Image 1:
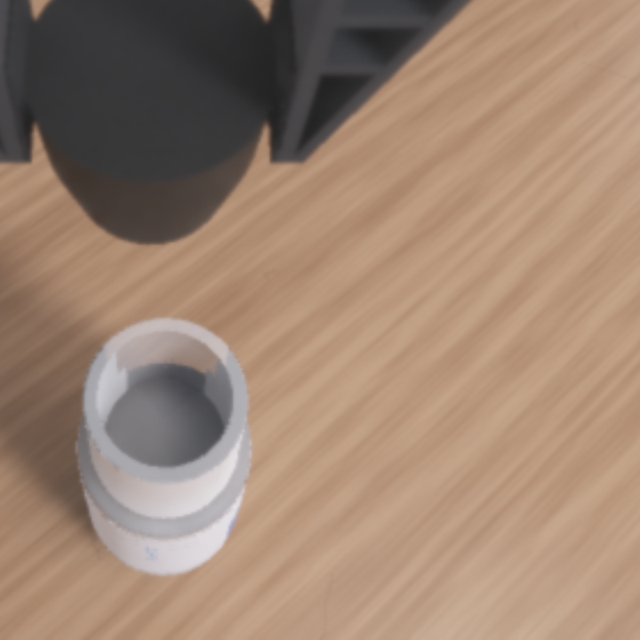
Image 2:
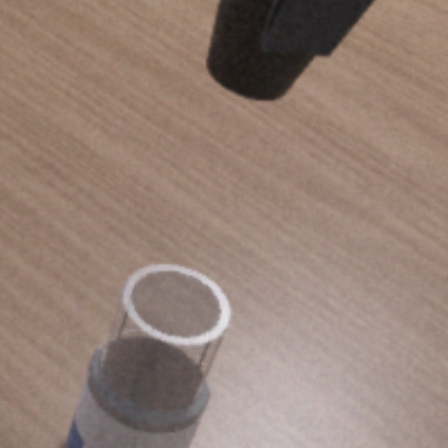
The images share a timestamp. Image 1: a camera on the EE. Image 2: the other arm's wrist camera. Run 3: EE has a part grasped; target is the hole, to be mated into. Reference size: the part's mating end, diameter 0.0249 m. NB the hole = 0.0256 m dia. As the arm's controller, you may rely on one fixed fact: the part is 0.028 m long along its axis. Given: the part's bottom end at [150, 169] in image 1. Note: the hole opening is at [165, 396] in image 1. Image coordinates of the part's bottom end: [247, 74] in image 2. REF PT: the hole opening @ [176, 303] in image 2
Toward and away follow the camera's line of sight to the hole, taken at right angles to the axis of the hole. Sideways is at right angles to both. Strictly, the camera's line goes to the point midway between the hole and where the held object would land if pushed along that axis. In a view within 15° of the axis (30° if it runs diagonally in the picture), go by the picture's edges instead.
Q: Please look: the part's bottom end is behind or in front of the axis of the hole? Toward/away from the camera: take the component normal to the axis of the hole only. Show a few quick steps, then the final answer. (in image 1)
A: Image 1: lower end at [150, 169], hole at [165, 396]
Image 2: lower end at [247, 74], hole at [176, 303]
Let g be the gap along the axis, d the offset away from image 1's camera, and s the offset to the right in image 1
s ≈ -2.4 mm
In image 1 it looks 27.2 mm out along the axis: 0.29 g + 0.96 d + 0.02 s = 27.2
In image 2 it looks 55.0 mm out along the axis: 0.71 g - 0.3 d + 0.64 s = 55.0
Solving: g = 81.3 mm, d = 3.8 mm
Answer: behind
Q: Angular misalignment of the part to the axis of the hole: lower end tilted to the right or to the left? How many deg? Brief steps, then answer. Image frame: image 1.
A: Lower end at [150, 169]
20 mm back along its center line: [150, 98]
If it were straight, that would be at [150, 82]
The difference has a component of 1.0 px to the right
At about 9.1 px/mm, that's 1.0 / 9.1 = 0.1 mm
Its upper end leans asin(0.1 / 20) = 0° that way
Answer: 0°
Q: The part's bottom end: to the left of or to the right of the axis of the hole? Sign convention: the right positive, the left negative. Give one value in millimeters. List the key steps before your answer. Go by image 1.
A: Lower end at [150, 169], hole at [165, 396]
Gap along the axis ≈ 81.2 mm
Pushed straight in, it lands at [152, 377]
Its miss has a component of 12.9 px to the left
Scale that way ≈ 5.31 px/mm
Offset = 12.9 / 5.31 = 2.4 mm
Answer: -2.4
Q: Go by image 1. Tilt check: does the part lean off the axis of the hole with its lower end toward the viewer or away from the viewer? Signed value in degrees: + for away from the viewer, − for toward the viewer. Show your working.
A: Lower end at [150, 169]
20 mm back along its center line: [150, 98]
If it were straight, that would be at [150, 82]
The difference has a component of 16.0 px toward the viewer
At about 7.63 px/mm, that's 16.0 / 7.63 = 2.1 mm
Its upper end leans asin(2.1 / 20) = 6° that way, so its lower end points away from the viewer
Answer: 6
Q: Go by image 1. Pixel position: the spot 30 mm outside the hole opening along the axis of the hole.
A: [166, 340]
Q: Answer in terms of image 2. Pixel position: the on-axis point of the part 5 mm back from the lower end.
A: [255, 56]
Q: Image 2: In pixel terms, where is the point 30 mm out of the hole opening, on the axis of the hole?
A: [203, 226]
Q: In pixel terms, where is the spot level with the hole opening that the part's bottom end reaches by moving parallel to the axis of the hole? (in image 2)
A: [165, 309]
